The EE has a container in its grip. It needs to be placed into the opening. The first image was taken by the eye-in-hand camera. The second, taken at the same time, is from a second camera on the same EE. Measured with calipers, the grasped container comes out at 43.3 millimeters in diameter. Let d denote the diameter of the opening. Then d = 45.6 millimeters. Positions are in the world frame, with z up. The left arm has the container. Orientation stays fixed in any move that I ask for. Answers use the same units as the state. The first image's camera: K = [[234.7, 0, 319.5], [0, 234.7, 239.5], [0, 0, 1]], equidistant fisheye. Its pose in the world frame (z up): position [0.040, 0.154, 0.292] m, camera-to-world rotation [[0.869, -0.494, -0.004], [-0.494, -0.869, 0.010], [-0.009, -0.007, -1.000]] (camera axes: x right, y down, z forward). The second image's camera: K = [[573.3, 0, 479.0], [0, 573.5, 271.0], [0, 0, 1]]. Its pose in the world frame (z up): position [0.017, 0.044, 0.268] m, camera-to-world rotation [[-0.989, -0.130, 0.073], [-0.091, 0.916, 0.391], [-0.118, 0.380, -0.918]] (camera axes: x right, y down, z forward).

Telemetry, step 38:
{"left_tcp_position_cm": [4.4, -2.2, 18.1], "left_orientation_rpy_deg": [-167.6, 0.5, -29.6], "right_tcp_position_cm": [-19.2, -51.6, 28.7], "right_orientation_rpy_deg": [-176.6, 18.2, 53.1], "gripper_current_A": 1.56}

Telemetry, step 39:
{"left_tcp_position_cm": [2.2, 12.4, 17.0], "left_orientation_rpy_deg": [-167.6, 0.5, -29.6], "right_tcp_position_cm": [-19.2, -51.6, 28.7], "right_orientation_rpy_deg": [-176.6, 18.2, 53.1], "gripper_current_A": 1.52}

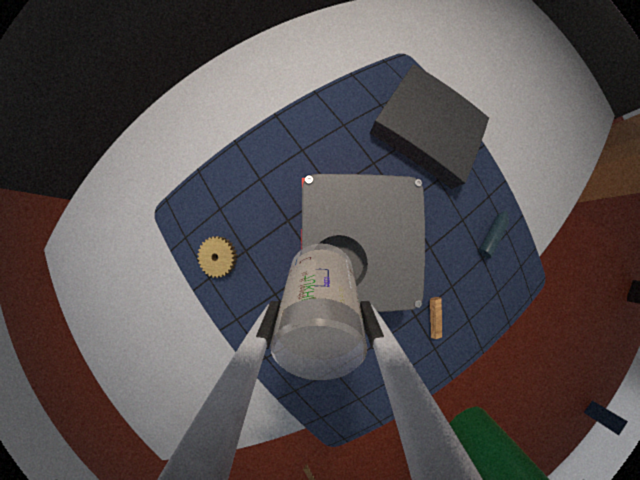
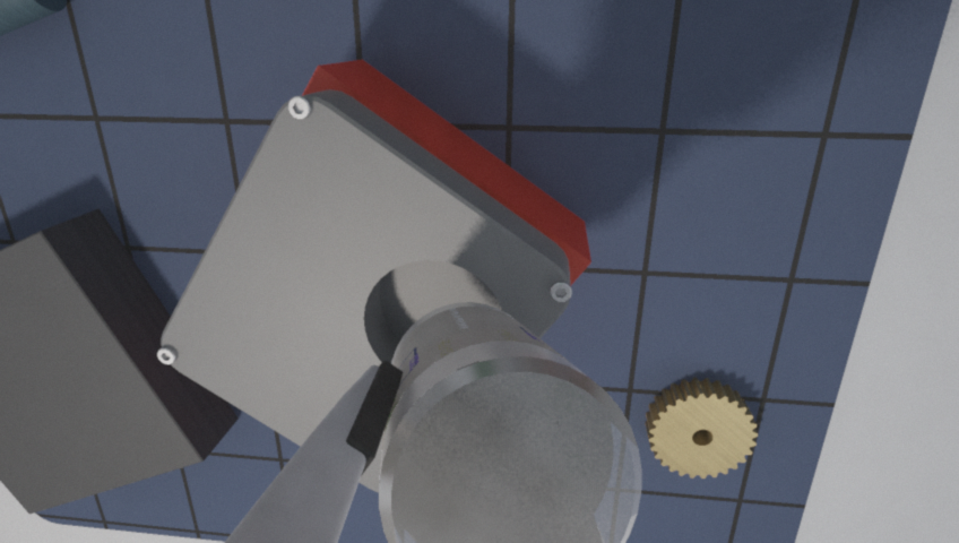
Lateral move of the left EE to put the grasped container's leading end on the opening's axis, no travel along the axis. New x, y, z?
[3.5, 12.0, 17.0]
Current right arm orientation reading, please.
[-176.6, 18.2, 53.1]
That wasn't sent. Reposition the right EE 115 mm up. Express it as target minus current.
[0.0, 0.0, 11.5]
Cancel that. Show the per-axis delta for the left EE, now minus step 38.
[-2.2, 14.6, -1.1]
